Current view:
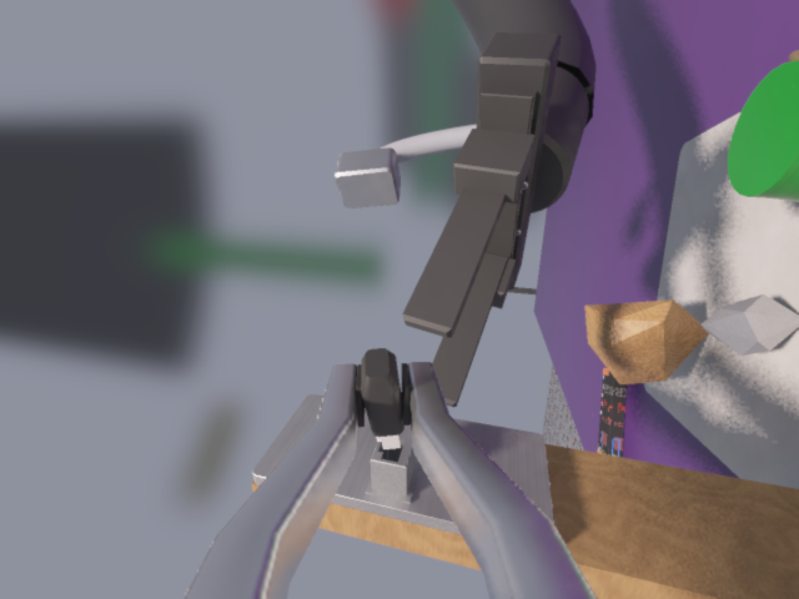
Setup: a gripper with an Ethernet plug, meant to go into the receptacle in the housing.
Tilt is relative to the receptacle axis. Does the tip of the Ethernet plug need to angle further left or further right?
Further left

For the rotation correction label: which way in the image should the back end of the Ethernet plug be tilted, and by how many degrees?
Right, 5°

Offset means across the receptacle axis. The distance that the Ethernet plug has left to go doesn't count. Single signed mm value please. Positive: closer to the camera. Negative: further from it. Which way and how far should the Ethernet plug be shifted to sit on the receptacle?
-1

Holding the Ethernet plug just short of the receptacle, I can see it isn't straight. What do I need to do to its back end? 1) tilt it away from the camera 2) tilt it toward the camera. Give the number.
1

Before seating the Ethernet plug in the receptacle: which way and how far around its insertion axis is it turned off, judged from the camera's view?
counterclockwise 17°

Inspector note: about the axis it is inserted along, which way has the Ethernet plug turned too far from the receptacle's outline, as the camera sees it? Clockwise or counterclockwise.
counterclockwise
